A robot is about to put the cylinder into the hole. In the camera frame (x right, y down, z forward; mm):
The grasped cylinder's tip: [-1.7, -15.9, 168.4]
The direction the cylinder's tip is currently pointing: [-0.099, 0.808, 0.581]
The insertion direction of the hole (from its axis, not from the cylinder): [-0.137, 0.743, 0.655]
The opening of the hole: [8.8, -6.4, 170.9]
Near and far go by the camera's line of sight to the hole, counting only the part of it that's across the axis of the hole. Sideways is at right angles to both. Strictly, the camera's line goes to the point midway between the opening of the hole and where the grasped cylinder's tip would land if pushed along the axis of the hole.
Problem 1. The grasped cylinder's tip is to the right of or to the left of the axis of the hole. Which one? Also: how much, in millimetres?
12 mm left
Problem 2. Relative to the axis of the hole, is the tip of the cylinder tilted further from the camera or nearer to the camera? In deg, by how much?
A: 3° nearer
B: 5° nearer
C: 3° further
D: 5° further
B
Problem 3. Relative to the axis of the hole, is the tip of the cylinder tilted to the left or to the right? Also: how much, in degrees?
3° right
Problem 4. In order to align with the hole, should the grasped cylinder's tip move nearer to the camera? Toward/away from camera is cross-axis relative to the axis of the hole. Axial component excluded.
yes
